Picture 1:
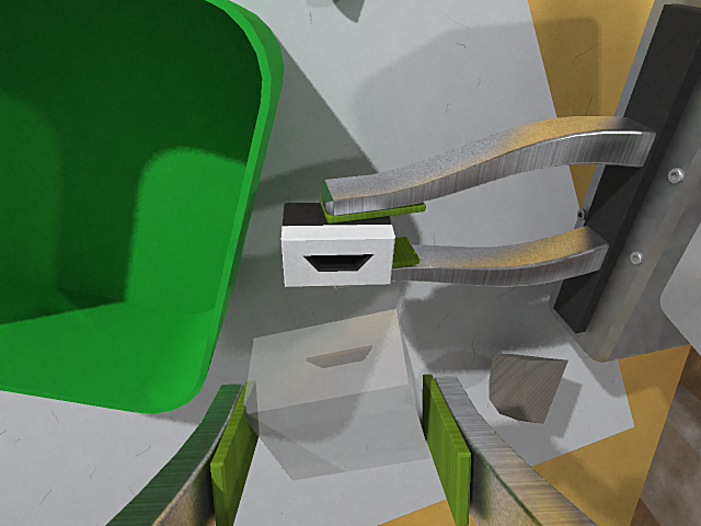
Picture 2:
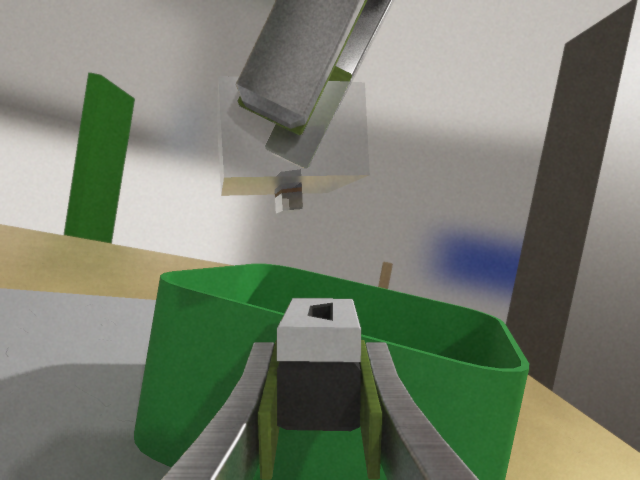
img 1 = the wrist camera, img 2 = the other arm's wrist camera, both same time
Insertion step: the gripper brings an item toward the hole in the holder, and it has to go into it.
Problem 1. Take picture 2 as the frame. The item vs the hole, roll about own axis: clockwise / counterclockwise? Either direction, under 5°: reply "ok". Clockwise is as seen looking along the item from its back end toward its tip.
Counterclockwise
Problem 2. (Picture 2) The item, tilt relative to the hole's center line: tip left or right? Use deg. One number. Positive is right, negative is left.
3.3
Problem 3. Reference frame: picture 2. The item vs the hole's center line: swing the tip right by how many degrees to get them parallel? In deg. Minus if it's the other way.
-3.3
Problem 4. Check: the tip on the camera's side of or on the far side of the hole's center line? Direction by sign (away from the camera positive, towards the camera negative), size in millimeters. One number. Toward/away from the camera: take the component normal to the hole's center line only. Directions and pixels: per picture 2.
1.3
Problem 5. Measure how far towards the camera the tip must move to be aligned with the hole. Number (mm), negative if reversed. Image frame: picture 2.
1.3
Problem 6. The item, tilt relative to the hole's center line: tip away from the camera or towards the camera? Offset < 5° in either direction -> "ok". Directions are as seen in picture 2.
ok
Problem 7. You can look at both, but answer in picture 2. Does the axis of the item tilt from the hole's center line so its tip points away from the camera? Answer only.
No
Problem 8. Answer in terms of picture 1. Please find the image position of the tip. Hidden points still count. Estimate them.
[340, 344]
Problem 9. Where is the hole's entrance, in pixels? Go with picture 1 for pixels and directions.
[338, 263]
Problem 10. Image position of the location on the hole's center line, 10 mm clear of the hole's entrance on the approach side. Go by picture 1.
[340, 283]
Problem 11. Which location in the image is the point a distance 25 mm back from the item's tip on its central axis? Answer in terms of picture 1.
[343, 428]
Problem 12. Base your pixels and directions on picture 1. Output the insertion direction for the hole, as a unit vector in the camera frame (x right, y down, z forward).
[-0.08, -0.59, 0.80]
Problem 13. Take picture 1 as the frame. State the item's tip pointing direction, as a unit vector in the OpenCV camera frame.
[-0.04, -0.64, 0.77]
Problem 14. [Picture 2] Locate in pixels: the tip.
[287, 211]
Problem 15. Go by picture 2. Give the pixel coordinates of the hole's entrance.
[320, 310]
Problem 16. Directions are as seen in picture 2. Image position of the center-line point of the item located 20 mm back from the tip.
[283, 134]
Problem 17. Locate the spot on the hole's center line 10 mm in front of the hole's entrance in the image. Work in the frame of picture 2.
[321, 272]
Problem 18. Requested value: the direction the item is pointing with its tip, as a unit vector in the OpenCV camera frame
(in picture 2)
[0.05, 1.00, 0.01]
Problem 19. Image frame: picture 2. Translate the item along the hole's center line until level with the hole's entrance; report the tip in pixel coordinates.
[287, 309]
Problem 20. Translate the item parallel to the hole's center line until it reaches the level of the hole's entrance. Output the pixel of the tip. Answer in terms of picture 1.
[335, 285]
